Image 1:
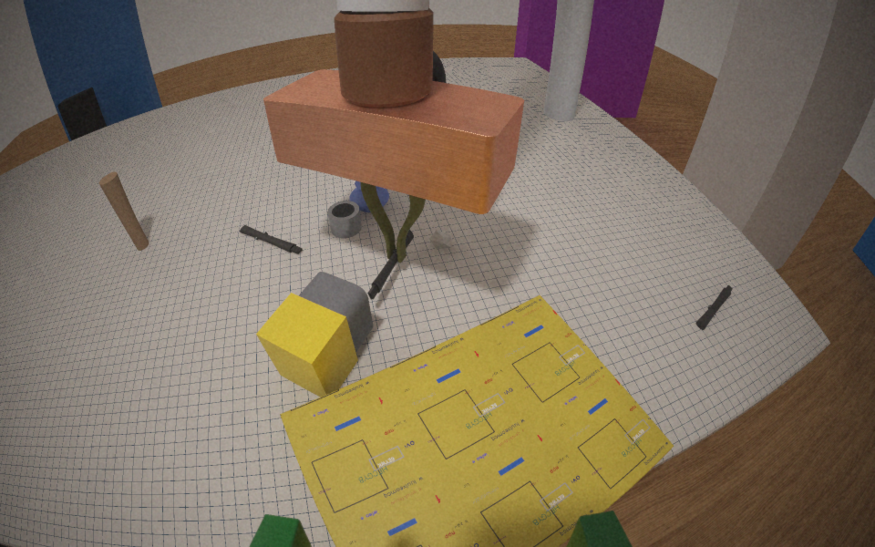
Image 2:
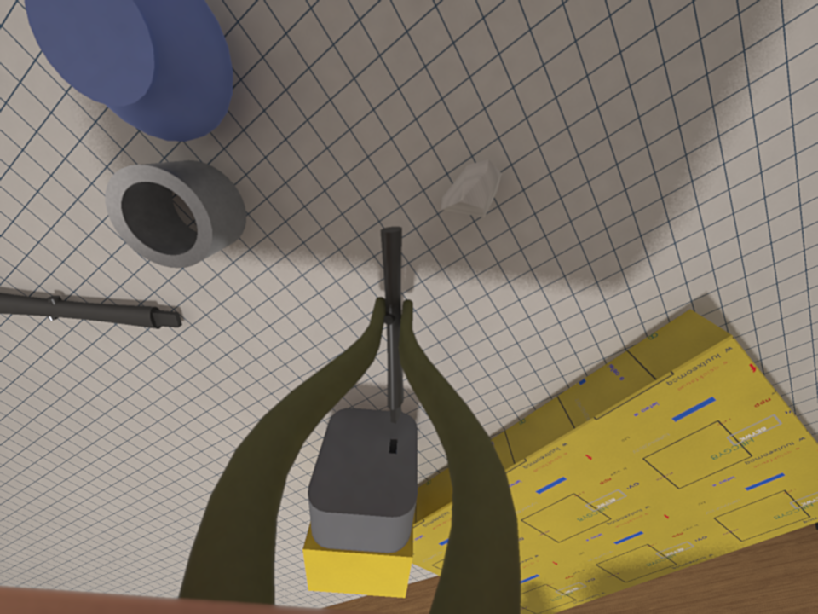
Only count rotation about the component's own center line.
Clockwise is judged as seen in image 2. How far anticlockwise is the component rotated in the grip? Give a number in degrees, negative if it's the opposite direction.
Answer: -18
